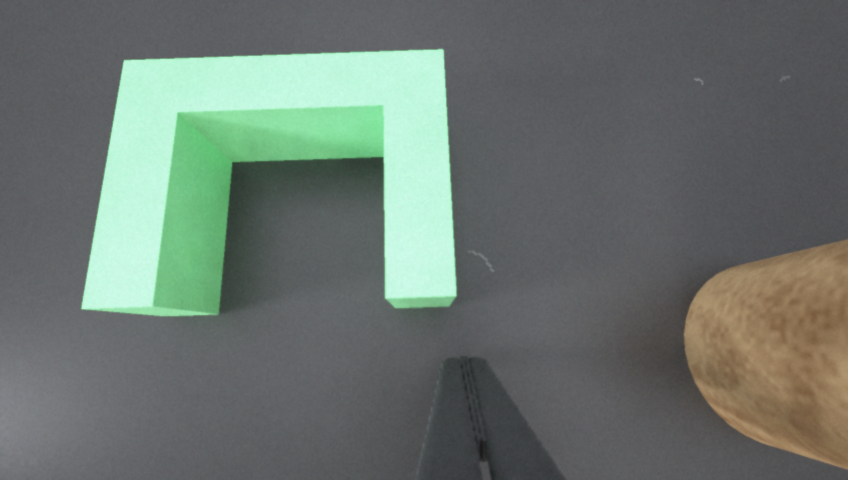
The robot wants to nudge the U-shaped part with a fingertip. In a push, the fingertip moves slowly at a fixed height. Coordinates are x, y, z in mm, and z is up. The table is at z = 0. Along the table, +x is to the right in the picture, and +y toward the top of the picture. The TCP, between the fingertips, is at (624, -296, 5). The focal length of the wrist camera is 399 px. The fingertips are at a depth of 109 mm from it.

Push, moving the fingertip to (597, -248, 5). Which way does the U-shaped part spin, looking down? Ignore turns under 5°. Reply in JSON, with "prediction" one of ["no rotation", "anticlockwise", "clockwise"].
{"prediction": "anticlockwise"}
